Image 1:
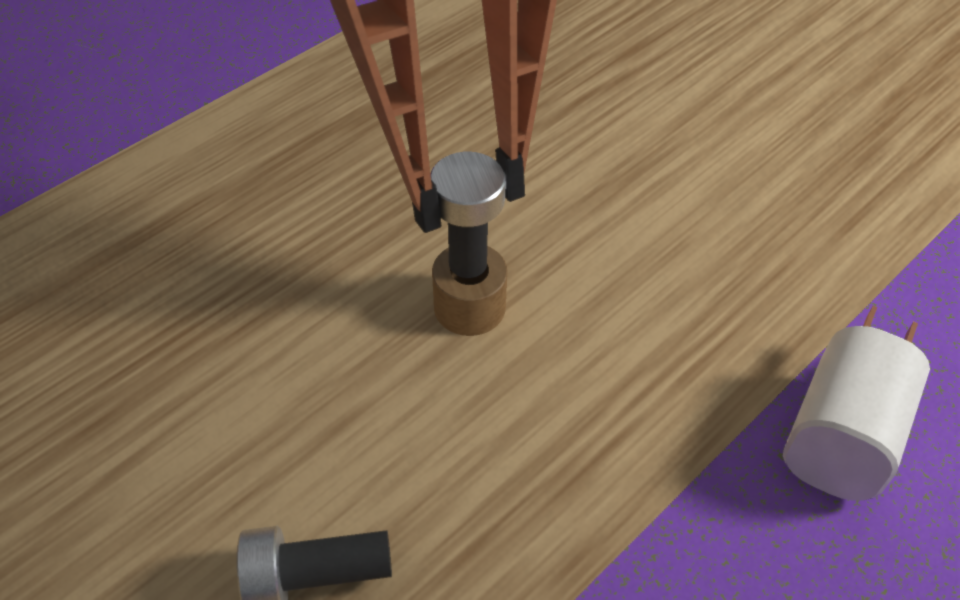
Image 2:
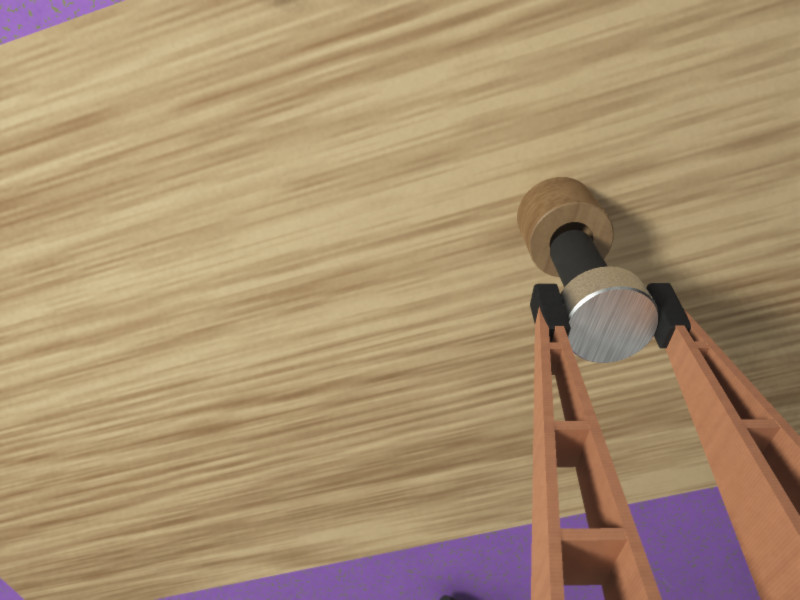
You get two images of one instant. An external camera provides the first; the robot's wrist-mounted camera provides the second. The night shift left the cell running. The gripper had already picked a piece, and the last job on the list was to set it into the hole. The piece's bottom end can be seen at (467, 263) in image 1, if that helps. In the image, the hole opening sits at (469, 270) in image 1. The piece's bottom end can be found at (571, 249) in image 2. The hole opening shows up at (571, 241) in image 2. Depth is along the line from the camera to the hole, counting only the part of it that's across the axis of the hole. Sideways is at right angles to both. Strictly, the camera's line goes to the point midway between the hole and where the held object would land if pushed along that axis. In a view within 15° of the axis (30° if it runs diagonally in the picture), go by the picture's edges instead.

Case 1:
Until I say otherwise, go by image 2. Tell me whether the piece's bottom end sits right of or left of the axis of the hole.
Left

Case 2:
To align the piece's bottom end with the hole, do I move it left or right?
Right

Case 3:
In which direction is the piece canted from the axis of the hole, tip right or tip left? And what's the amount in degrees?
1 degree right

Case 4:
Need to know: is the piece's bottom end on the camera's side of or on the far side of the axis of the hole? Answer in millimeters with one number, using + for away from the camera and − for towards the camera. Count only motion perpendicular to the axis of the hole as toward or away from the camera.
1

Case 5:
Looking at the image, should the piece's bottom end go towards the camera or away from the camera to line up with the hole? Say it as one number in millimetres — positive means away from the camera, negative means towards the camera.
-1
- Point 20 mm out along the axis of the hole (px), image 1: (469, 229)
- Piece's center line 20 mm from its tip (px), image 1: (467, 221)
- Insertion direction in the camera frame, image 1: [-0.01, 0.61, 0.79]
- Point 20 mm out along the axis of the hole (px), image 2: (590, 275)
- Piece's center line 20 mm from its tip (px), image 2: (589, 284)
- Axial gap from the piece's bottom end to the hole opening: 2 mm
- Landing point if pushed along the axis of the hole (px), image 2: (569, 246)
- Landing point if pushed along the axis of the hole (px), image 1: (467, 266)
